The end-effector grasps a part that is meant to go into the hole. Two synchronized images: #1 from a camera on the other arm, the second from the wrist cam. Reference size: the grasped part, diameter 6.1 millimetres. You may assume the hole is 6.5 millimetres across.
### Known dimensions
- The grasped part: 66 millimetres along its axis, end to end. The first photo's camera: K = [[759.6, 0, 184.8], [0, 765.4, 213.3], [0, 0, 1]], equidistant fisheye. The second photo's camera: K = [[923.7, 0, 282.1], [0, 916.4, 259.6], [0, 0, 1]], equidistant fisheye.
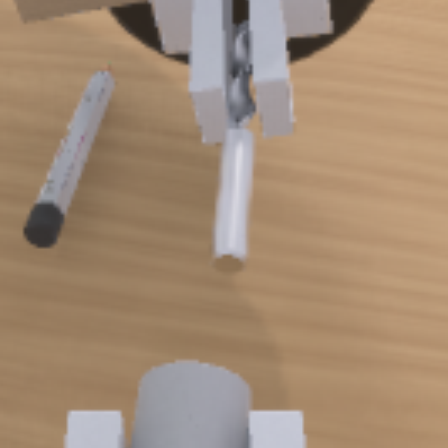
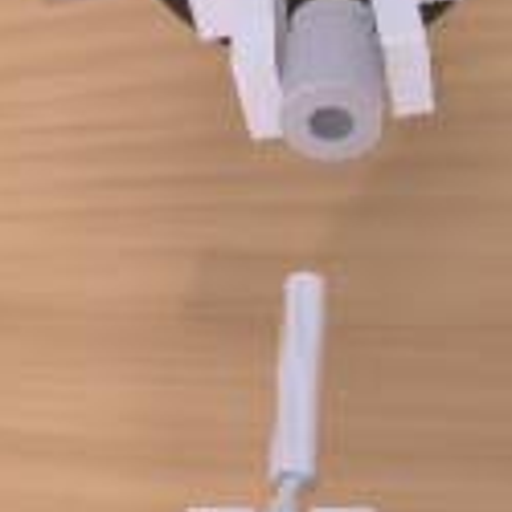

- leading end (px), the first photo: [228, 264]
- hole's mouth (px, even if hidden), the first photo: [195, 389]
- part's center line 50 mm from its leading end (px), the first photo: [244, 69]
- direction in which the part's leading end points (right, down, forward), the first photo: [-0.10, 0.75, -0.66]
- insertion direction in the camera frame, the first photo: [-0.10, 0.74, -0.66]
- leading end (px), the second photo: [307, 283]
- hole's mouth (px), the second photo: [330, 124]
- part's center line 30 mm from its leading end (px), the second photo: [291, 492]
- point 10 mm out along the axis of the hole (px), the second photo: [328, 172]
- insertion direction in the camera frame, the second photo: [0.07, -0.76, 0.65]
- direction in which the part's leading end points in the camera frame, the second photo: [0.07, -0.75, 0.65]
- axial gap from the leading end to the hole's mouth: 25 mm
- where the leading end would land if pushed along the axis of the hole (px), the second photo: [315, 151]
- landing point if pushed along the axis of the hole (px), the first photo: [216, 407]
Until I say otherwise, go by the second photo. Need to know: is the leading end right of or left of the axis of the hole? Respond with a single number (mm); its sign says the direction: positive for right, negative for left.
-2
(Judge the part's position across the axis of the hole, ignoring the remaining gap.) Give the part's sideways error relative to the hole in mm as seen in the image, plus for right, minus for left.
-2 mm
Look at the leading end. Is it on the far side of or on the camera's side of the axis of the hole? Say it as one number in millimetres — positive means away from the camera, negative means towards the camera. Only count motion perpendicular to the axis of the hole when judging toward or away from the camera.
+5
